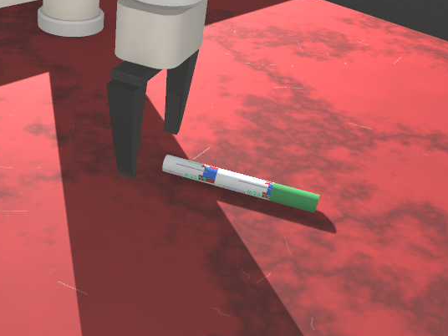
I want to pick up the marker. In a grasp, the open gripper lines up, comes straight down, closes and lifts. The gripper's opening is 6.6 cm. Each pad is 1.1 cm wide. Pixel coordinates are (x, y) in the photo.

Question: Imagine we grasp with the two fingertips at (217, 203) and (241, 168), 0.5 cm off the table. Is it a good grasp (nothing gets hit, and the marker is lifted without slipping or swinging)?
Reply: Yes.
